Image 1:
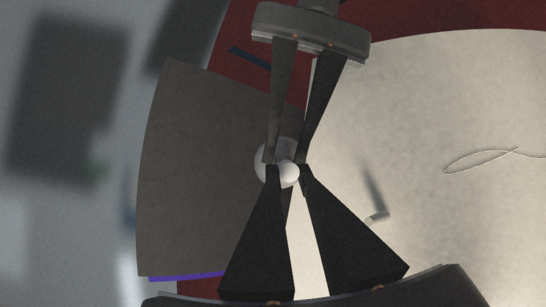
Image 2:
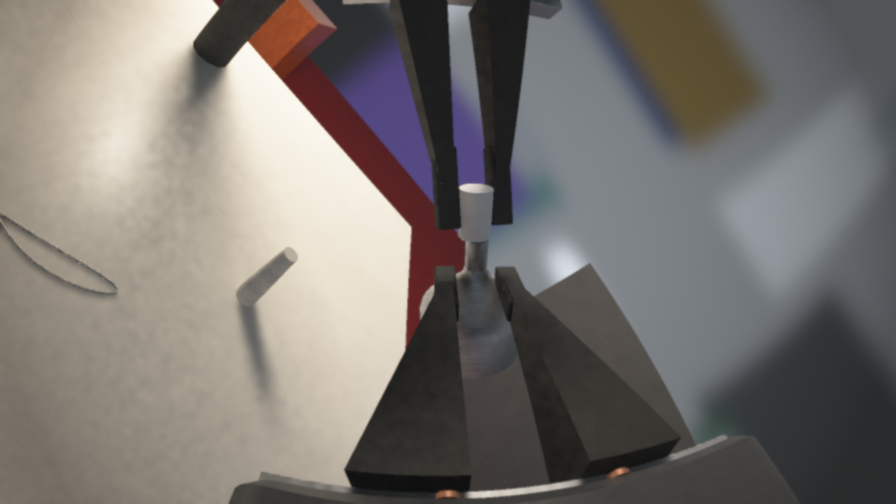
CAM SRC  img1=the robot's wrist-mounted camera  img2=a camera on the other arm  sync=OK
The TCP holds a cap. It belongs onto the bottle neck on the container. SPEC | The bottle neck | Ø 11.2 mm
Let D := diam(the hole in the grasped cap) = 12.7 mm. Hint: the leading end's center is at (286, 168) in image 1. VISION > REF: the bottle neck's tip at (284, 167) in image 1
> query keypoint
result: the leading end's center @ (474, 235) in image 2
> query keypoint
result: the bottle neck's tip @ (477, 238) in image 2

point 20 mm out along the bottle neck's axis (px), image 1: (286, 171)
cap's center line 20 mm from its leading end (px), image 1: (289, 171)
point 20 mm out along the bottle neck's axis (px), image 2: (479, 199)
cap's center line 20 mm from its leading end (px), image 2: (476, 196)
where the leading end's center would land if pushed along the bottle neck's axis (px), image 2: (474, 239)
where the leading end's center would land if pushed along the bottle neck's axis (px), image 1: (286, 167)

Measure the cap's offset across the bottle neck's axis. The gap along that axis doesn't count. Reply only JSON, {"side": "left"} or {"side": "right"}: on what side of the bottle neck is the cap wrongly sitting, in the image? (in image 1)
{"side": "right"}

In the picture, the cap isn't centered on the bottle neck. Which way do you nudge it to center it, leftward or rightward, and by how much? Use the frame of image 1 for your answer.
Leftward, 1.7 mm
